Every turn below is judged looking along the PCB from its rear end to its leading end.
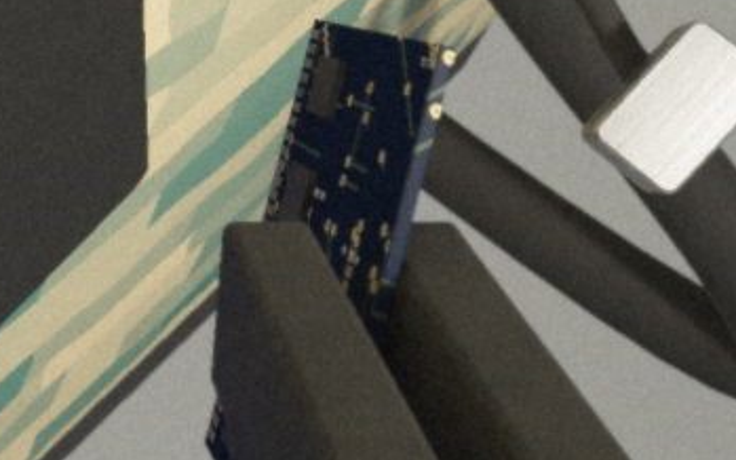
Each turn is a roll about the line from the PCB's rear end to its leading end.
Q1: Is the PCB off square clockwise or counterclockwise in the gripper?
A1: Clockwise
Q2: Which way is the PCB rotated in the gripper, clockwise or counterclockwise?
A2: Clockwise
